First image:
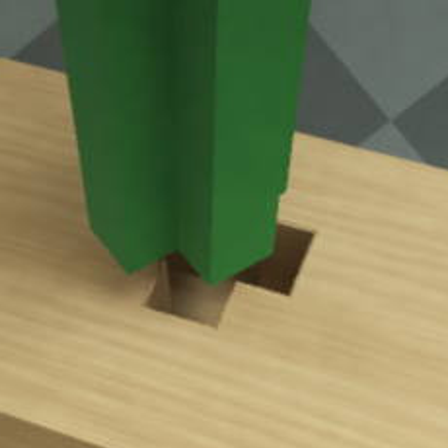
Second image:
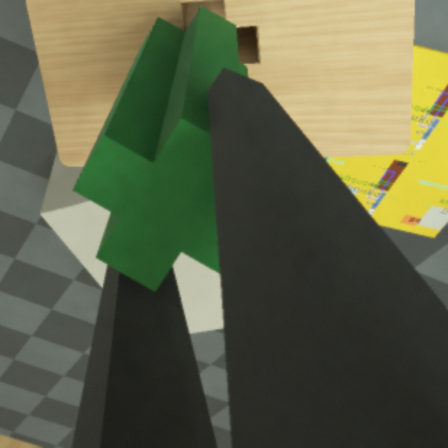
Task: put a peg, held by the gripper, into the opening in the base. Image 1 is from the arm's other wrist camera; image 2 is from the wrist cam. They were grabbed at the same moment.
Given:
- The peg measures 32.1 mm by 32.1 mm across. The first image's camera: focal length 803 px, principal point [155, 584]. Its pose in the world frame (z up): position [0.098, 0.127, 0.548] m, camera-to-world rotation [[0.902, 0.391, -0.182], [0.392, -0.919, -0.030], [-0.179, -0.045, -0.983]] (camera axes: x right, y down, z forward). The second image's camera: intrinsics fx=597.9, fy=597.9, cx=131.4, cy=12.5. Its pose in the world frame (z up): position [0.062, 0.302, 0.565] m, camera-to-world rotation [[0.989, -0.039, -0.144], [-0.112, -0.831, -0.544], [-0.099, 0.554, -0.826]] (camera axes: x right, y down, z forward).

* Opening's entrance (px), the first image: [213, 237]
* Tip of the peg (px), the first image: [188, 210]
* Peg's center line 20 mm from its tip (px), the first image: [187, 102]
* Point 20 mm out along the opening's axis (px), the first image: [209, 151]
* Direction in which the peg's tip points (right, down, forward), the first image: [0.04, 0.37, 0.93]
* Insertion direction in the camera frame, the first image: [0.10, 0.24, 0.97]
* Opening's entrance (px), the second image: [206, 49]
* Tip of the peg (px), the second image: [192, 57]
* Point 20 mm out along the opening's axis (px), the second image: [205, 77]
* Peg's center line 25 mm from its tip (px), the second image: [188, 84]
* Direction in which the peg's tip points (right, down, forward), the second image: [0.15, -0.23, 0.96]
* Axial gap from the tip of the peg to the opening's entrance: 5.5 mm
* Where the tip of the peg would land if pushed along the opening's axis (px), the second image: [193, 50]
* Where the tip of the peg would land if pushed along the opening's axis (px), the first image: [190, 231]
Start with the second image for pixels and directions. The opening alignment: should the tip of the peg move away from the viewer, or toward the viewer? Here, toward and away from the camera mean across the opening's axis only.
Toward
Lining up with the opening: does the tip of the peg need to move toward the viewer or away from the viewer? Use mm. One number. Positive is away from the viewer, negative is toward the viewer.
-0.8
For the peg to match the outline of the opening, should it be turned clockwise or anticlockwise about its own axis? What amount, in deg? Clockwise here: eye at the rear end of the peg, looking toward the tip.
35° anticlockwise
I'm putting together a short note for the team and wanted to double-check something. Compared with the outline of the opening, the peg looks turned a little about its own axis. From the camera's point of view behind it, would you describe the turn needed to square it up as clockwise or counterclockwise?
Counterclockwise
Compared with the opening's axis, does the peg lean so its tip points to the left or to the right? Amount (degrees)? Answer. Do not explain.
1° right
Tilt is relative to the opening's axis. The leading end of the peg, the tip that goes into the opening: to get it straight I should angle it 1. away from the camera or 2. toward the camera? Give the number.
2
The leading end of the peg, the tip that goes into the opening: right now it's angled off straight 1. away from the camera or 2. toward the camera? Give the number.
1
